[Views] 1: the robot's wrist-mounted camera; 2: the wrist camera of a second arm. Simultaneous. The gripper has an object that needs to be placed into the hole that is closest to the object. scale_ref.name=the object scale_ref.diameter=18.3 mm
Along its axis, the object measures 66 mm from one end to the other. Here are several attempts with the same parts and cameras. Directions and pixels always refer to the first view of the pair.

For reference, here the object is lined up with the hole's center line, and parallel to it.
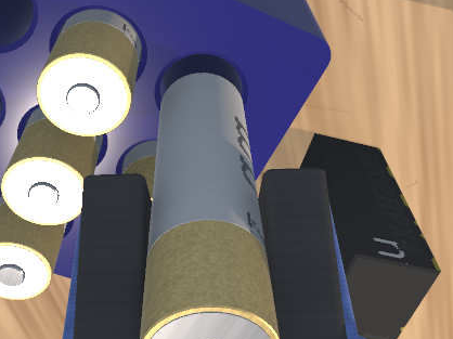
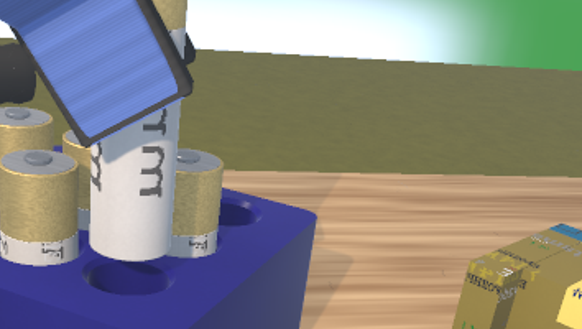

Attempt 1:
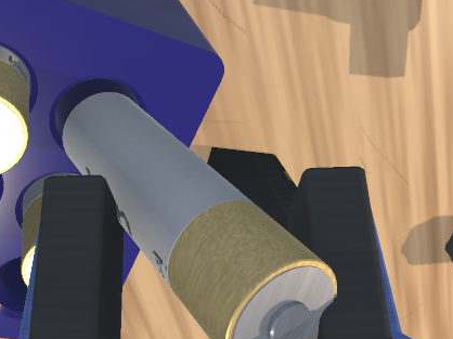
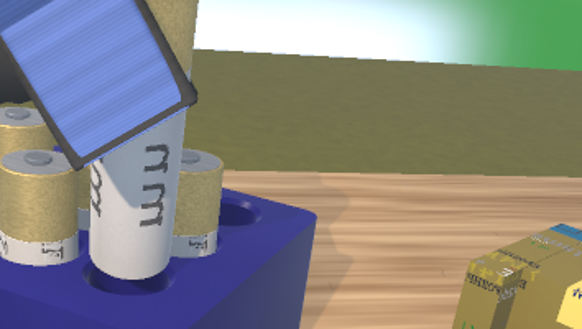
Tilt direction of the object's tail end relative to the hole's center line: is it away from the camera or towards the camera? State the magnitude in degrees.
Towards, 1.2 degrees

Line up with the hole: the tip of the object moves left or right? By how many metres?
Left, 0.0004 m

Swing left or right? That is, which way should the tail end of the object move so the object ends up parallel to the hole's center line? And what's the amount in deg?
Left, 16.4 degrees

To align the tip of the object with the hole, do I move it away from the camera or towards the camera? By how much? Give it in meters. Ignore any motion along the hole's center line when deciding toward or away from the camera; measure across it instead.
0.0000 m
